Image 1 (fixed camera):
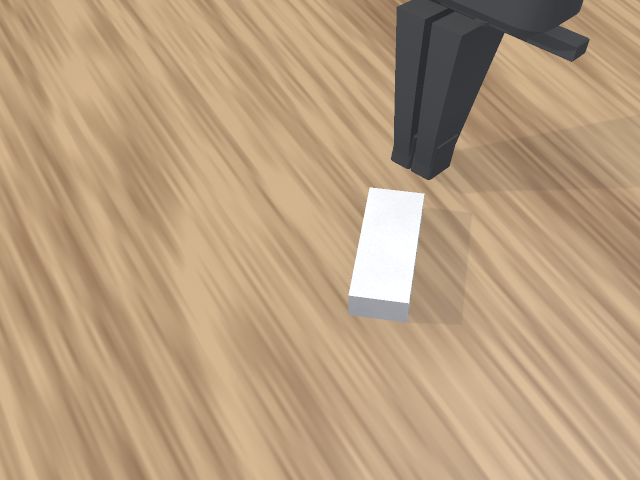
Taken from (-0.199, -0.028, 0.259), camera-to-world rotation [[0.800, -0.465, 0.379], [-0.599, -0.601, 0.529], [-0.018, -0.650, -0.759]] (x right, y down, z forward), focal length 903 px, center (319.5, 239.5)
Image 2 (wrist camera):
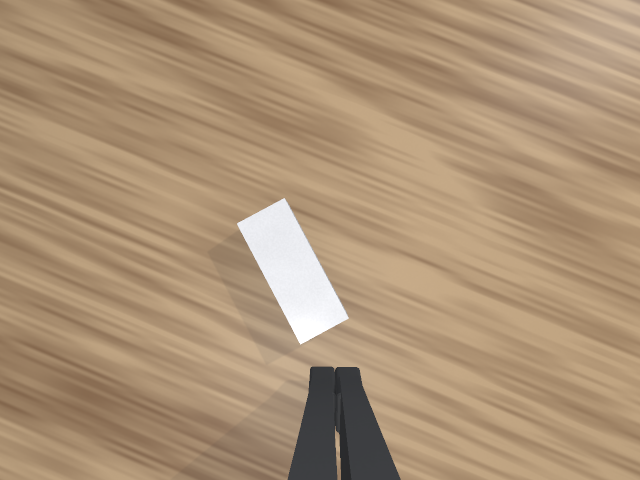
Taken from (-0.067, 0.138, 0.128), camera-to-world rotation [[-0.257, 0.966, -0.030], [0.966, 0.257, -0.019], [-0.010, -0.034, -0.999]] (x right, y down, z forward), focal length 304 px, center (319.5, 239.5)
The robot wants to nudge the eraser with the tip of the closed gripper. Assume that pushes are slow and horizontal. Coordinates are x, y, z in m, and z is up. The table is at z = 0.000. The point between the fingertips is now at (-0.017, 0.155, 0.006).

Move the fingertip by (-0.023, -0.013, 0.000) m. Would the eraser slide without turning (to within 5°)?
Yes.
